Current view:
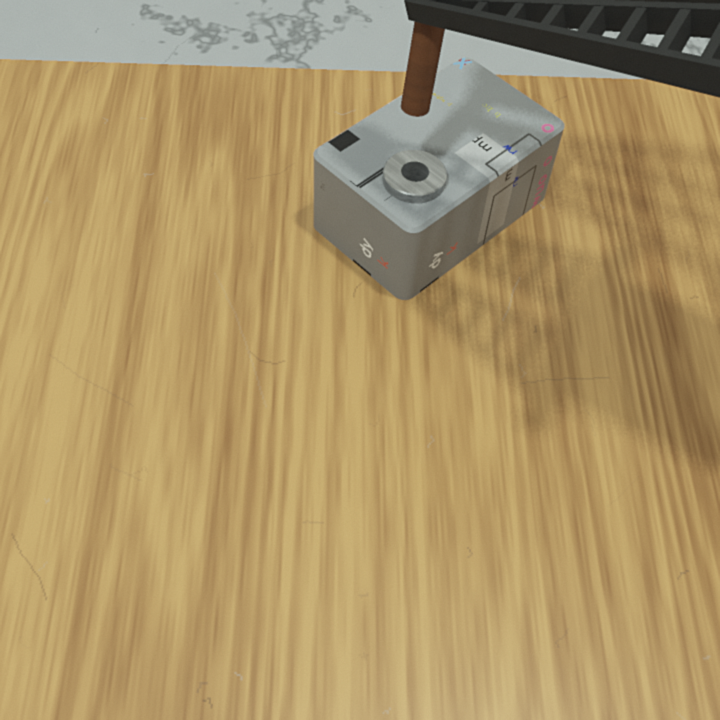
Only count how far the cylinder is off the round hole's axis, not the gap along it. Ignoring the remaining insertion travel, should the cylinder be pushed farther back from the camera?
No.
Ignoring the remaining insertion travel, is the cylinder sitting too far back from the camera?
Yes.
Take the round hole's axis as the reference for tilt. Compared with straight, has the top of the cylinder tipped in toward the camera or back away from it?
It has tipped 4.8 degrees back away from the camera.
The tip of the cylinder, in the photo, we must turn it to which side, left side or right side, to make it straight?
right
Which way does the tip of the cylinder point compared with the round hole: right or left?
Left
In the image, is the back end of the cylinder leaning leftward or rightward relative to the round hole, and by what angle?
Rightward, 3.0°
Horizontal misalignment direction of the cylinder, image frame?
left
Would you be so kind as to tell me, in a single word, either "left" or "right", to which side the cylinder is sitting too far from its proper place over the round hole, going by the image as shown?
left
